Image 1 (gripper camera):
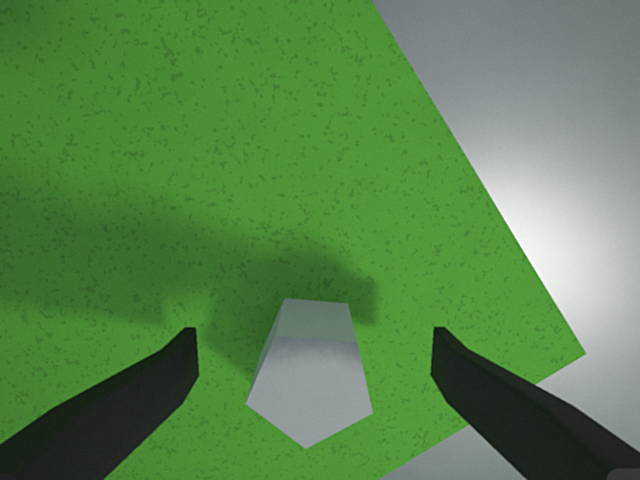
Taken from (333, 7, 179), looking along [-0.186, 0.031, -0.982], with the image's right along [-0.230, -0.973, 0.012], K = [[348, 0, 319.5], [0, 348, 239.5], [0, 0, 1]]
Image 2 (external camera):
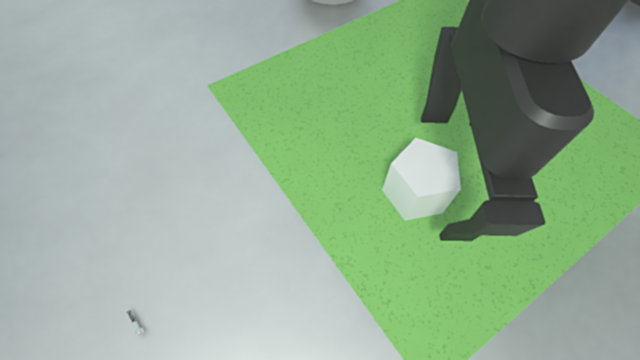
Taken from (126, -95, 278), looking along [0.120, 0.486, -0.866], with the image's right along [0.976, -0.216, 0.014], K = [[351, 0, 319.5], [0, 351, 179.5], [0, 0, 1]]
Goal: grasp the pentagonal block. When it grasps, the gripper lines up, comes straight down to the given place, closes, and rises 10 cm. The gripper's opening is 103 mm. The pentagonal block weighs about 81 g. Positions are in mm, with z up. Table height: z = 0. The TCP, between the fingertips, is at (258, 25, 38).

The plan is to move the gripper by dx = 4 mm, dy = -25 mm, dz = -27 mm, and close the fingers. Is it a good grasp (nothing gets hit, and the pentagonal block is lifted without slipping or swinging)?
No.
